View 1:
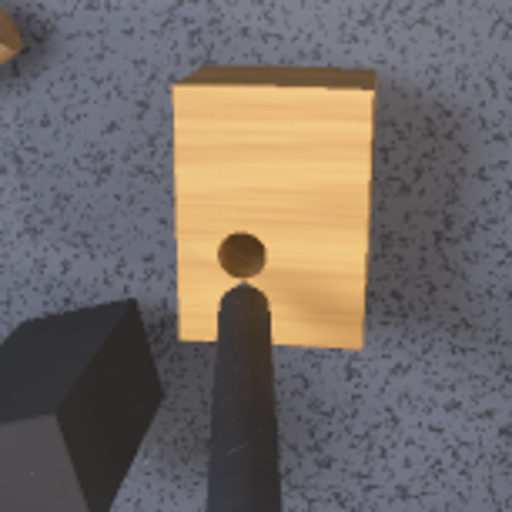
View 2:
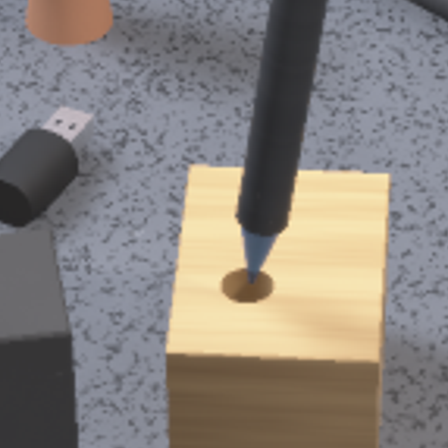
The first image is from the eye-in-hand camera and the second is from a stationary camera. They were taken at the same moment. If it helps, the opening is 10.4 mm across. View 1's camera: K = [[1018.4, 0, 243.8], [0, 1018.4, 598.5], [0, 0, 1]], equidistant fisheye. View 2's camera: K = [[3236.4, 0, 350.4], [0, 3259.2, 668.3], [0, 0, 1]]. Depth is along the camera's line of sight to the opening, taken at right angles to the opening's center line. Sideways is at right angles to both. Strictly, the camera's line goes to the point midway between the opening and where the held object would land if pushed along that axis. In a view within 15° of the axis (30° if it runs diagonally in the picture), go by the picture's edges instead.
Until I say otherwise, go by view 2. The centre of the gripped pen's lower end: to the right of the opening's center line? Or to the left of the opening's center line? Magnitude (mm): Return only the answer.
0.7 mm right

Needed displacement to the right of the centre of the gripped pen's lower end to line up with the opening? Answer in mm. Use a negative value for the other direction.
-0.7

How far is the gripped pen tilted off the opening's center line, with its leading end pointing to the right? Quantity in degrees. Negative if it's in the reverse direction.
-8

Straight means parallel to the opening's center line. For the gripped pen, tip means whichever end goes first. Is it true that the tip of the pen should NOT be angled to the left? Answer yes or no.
yes

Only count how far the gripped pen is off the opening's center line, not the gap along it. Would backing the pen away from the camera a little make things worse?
No

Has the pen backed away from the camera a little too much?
No
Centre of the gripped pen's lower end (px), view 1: x=244, y=282
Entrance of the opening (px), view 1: x=242, y=255
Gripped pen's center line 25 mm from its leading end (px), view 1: x=244, y=326
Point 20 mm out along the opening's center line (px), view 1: x=227, y=285
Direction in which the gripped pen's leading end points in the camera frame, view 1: [0.00, -0.60, 0.80]
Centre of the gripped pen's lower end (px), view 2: x=251, y=282
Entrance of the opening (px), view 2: x=247, y=285
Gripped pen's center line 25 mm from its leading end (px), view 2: x=268, y=179
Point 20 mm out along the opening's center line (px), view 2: x=246, y=202
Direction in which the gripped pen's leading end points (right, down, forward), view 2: [-0.15, 0.67, 0.73]
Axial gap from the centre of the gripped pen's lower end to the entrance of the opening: 4.5 mm
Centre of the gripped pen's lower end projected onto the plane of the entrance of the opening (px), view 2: x=251, y=301
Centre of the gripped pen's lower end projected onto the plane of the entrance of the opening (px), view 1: x=247, y=276
